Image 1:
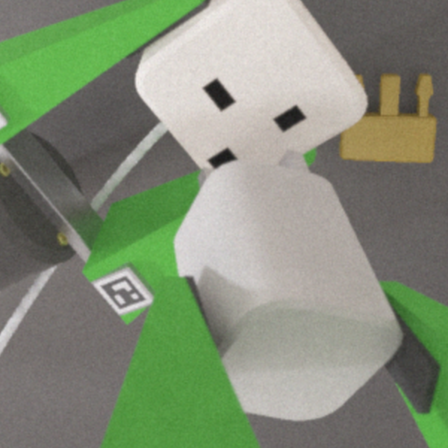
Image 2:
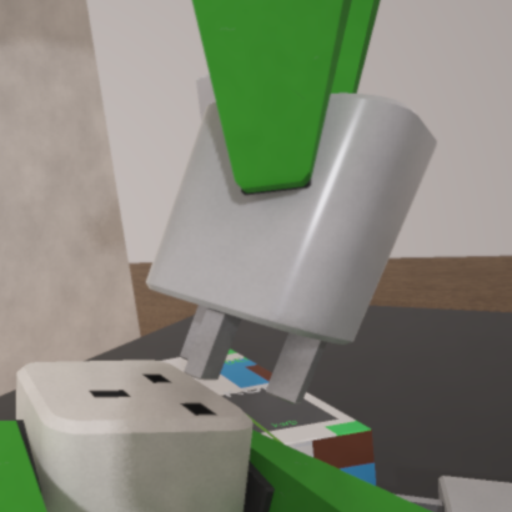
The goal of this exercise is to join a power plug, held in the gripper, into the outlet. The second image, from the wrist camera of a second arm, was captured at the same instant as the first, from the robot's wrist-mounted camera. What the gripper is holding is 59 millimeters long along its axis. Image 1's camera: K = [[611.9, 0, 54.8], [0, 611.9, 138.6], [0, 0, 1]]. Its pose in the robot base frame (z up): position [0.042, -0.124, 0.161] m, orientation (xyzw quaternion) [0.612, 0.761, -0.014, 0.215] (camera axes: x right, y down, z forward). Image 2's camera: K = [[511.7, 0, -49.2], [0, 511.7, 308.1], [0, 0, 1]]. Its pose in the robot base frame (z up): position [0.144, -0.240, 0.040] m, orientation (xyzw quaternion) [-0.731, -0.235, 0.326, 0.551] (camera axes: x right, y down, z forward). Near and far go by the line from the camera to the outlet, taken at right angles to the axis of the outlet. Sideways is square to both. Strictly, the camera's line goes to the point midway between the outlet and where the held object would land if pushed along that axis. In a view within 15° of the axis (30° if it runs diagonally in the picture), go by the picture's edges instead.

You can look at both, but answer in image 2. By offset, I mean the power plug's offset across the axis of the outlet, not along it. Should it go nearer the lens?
No

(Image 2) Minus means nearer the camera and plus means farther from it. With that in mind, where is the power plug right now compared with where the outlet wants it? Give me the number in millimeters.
-2 mm

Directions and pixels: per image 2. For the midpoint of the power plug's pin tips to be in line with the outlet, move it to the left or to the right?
Left

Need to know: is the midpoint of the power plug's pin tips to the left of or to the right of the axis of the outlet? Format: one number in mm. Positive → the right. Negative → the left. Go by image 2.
+17

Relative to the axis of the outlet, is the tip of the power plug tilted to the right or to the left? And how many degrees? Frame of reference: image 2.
14 deg left

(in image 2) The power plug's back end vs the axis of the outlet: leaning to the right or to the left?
Right

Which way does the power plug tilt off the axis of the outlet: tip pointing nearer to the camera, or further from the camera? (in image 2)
Nearer

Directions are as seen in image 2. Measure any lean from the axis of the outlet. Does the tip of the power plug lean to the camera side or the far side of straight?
It leans to the camera side, by 7°.

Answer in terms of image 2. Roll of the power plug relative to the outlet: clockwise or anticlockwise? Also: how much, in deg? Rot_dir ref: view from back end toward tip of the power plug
32 deg anticlockwise
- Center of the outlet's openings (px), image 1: (235,114)
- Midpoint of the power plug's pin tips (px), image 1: (238,179)
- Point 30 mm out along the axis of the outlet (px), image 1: (239,163)
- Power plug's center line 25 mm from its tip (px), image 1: (258,245)
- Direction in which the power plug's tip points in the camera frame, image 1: [0.04, -0.60, 0.80]
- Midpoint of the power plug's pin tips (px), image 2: (216,378)
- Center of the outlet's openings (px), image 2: (138,393)
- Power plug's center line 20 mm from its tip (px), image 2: (247,296)
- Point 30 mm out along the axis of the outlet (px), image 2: (146,275)
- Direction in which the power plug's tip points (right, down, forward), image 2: [-0.26, 0.95, 0.18]
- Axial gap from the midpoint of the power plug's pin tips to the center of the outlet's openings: 7 mm
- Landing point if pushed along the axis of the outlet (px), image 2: (213,405)
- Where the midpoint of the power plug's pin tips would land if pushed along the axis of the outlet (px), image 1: (237,168)

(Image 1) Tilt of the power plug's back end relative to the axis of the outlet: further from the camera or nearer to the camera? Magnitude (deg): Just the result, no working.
14 deg further
